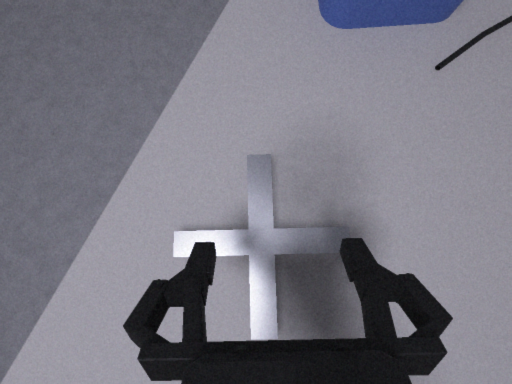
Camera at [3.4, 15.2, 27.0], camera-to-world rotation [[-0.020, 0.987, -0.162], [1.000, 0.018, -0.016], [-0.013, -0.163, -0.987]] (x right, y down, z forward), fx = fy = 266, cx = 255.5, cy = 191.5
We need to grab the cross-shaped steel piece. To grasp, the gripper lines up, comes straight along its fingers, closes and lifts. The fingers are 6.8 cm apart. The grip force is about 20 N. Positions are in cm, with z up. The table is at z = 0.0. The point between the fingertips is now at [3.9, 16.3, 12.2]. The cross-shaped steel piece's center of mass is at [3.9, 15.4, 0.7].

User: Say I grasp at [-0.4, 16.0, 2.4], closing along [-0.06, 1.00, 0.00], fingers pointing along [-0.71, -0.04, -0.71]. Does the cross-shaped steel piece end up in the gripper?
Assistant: No.
